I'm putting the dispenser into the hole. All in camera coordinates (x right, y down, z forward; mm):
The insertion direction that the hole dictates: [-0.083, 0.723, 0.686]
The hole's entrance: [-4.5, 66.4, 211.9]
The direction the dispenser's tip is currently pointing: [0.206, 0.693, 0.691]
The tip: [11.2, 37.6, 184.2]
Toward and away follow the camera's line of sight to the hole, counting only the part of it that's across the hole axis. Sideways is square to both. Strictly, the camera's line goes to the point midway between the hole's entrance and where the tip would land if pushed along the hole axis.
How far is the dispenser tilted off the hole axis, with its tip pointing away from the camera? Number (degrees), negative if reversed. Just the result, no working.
+4

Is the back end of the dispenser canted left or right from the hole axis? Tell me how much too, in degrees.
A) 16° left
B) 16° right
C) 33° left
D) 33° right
A

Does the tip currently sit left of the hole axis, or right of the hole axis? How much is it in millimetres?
Right, 12.2 mm
